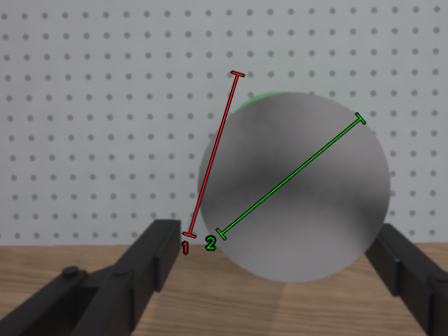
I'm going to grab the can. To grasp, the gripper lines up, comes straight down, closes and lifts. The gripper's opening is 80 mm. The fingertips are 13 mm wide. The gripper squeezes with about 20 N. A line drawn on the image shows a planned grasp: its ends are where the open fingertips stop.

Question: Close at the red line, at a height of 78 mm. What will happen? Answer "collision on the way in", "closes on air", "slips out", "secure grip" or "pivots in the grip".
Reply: slips out
